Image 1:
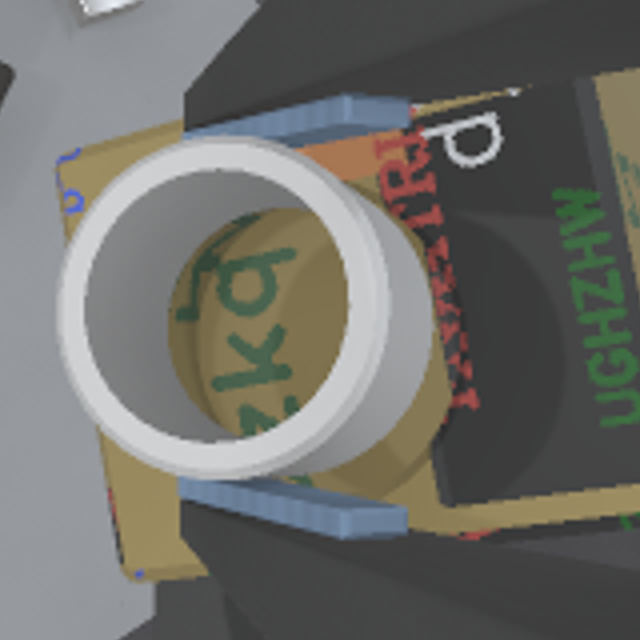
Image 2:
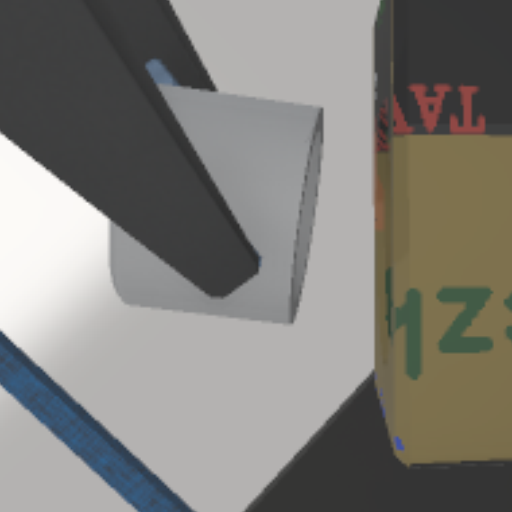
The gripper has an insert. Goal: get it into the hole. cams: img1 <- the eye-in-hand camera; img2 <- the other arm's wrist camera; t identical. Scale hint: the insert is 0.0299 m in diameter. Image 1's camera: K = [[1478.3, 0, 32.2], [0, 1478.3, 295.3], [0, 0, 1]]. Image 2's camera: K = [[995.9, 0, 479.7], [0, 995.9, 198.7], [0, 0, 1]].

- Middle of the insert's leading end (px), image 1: (279, 325)
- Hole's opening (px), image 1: (296, 345)
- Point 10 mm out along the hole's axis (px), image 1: (259, 346)
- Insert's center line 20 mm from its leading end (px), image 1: (220, 307)
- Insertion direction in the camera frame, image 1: [0.53, 0.01, 0.85]
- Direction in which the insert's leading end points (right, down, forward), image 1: [0.41, 0.10, 0.91]
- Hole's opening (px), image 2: (383, 234)
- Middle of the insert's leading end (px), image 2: (307, 215)
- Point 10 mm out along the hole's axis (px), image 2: (309, 235)
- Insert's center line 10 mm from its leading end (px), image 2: (233, 205)
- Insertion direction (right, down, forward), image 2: [0.99, -0.01, 0.15]
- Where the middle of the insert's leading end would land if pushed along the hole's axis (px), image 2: (382, 215)
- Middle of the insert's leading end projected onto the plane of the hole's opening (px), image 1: (316, 325)
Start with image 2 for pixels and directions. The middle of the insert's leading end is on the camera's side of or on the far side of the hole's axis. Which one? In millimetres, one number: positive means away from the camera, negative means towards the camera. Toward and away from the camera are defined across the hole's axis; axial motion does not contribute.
+1.7
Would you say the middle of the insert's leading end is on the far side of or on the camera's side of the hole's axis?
Far side
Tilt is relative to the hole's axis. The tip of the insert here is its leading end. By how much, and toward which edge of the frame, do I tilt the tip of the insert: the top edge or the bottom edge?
8.2° toward the top edge
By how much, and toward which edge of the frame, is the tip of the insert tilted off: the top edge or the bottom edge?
8.2° toward the bottom edge
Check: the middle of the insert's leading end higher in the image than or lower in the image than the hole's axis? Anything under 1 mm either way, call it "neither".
Higher
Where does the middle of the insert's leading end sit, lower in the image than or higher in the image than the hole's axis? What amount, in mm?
Higher, 2.7 mm
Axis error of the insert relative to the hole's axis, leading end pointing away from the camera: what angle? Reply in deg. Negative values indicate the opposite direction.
-3.0
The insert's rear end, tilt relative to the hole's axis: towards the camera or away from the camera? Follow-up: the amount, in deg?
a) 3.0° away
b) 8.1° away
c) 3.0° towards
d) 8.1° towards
a
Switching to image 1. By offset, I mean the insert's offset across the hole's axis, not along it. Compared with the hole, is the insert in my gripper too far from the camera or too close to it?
It's too close to the camera.
